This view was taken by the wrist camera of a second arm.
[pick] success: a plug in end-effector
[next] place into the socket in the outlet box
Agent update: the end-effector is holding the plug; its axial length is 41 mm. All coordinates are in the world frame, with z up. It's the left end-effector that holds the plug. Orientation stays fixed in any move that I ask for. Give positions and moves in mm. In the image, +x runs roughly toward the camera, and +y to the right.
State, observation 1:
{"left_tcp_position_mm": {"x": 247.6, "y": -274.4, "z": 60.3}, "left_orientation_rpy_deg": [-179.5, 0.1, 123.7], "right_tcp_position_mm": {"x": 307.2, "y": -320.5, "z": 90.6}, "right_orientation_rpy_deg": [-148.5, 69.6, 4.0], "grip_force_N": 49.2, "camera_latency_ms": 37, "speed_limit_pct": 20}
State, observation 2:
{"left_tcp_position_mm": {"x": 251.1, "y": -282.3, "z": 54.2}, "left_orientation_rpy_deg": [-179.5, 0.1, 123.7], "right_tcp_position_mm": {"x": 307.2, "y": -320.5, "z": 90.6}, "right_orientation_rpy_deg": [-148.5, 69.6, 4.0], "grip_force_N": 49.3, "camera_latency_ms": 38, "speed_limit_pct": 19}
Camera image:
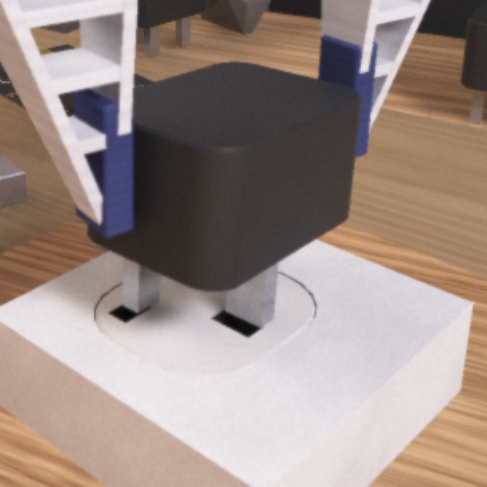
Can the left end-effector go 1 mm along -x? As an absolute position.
{"x": 250.1, "y": -282.3, "z": 54.2}

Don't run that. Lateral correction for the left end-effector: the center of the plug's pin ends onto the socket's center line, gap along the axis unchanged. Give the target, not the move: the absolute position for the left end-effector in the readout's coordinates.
{"x": 251.2, "y": -284.3, "z": 54.2}
